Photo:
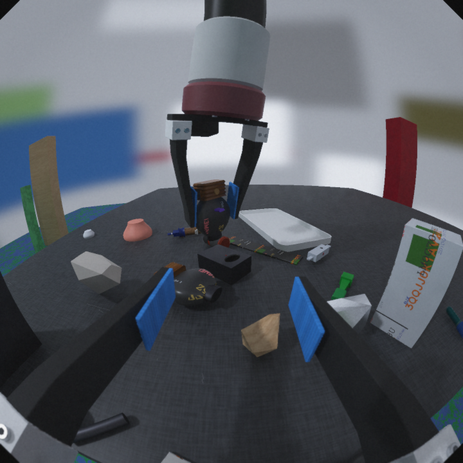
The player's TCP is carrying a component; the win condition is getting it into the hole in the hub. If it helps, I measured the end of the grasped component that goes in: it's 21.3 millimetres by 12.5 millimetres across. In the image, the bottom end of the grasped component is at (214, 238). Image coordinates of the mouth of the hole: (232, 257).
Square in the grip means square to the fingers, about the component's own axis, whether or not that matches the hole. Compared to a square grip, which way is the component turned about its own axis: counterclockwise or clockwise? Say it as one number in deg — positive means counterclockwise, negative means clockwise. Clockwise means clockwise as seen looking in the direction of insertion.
17

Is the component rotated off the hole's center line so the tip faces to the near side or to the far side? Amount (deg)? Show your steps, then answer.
If it were straight, the component would be seen about 68° from end-on
It's seen about 67° from end-on
Its upper end leans 68 - 67 = 1° to the near side, so its tip points to the far side
Answer: 1° to the far side

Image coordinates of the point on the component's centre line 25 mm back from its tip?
(212, 218)

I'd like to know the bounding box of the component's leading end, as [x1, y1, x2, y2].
[208, 235, 221, 241]

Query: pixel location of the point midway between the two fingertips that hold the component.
(211, 219)

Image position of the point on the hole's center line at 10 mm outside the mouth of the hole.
(232, 250)

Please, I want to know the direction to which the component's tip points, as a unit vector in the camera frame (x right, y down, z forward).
[0.07, 0.93, 0.37]

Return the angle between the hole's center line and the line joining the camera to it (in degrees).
62

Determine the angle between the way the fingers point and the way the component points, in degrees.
16

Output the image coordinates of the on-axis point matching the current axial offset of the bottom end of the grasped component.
(232, 242)

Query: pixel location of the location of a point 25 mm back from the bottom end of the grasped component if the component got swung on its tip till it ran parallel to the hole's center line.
(213, 218)
